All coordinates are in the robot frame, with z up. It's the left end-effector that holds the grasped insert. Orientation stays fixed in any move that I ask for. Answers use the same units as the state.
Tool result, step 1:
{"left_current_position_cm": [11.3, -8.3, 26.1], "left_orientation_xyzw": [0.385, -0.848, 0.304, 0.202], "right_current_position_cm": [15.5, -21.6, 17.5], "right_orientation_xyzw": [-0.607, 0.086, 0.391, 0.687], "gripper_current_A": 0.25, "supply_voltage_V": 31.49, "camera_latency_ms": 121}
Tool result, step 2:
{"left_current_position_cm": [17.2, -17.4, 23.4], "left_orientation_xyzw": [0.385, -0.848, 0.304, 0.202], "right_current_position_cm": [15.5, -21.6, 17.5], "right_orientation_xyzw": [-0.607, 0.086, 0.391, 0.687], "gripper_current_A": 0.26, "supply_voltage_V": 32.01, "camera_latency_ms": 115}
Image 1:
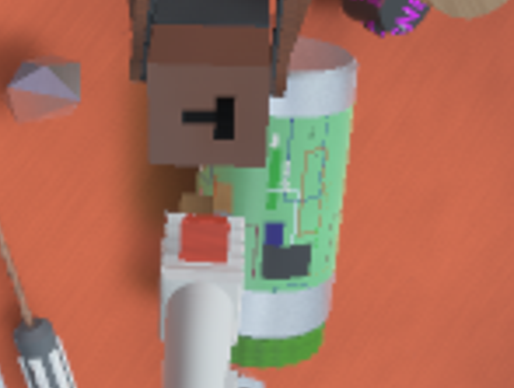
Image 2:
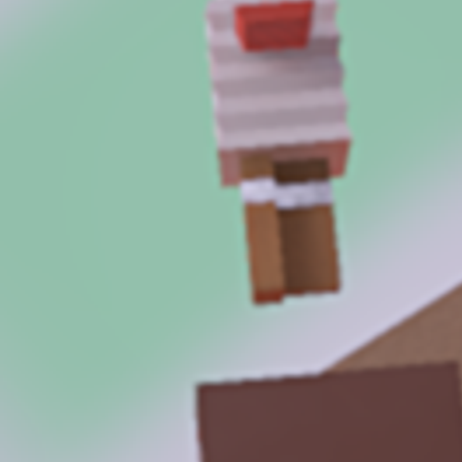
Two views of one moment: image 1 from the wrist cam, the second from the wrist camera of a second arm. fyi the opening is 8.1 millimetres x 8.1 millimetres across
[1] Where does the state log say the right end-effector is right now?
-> [15.5, -21.6, 17.5]
